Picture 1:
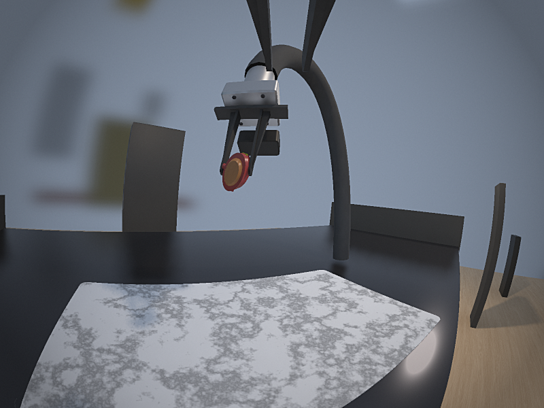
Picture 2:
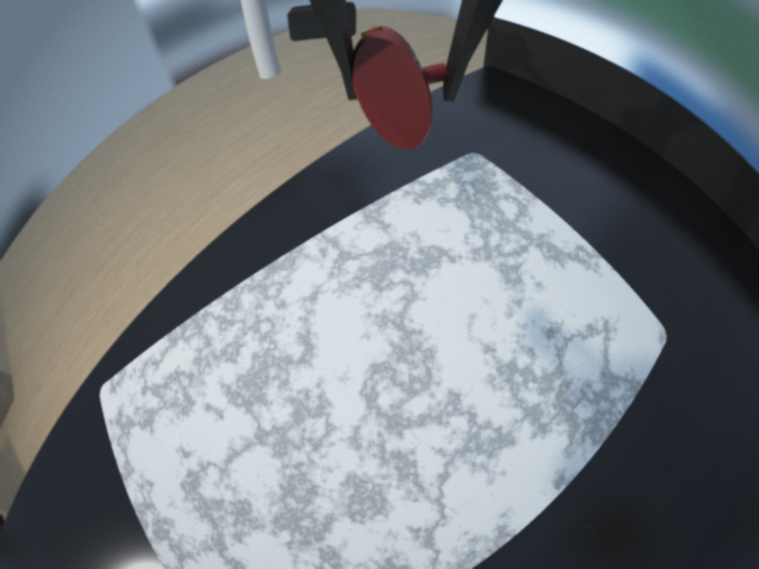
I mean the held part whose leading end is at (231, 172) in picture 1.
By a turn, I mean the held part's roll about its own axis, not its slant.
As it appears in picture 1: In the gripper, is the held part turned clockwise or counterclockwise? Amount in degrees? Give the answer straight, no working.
18.3° clockwise

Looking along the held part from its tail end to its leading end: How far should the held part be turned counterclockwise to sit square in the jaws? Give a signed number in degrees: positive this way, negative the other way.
-18.3

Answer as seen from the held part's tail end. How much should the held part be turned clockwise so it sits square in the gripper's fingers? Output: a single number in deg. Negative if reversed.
18.3
